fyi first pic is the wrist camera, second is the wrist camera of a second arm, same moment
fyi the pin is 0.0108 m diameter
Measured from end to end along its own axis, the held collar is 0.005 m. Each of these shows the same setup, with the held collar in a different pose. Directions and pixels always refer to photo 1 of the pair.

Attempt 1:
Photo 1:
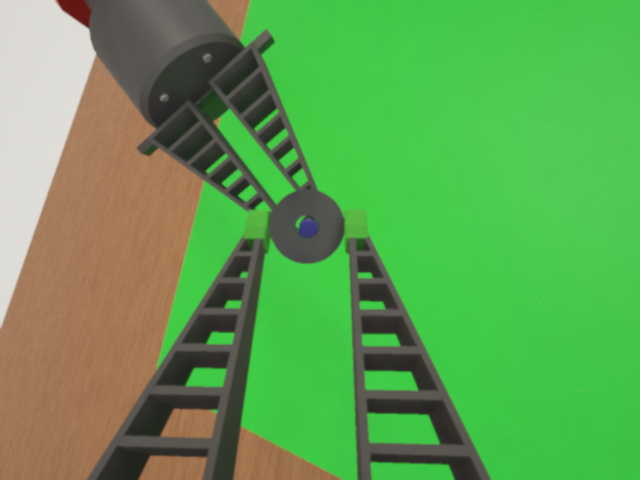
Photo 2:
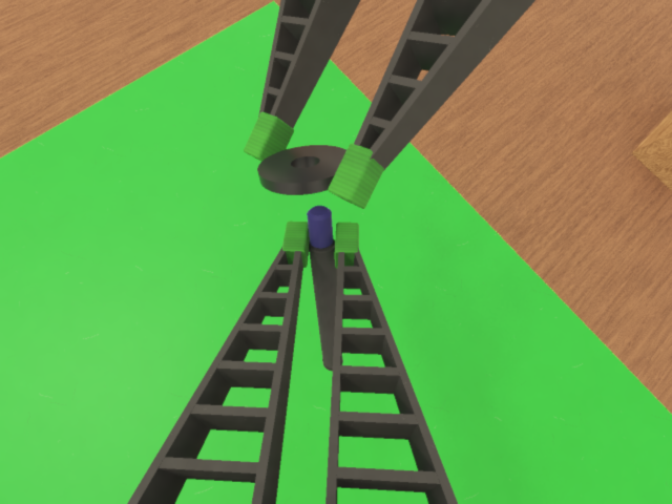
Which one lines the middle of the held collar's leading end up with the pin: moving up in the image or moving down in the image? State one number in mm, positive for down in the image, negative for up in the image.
4
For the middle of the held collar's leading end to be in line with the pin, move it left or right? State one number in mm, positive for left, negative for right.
0
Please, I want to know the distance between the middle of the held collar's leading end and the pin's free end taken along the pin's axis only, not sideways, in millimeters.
19

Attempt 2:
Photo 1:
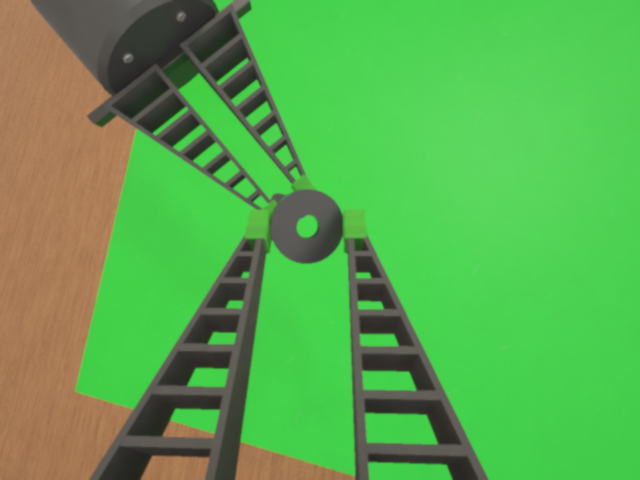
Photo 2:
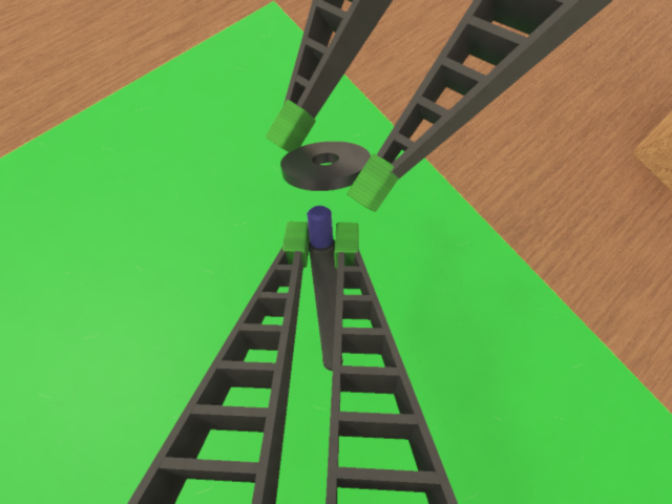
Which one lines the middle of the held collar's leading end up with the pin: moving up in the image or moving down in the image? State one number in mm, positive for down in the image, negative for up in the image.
-7
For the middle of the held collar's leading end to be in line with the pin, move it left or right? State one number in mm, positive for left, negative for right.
1
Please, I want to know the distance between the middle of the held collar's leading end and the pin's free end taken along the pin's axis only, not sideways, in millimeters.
16
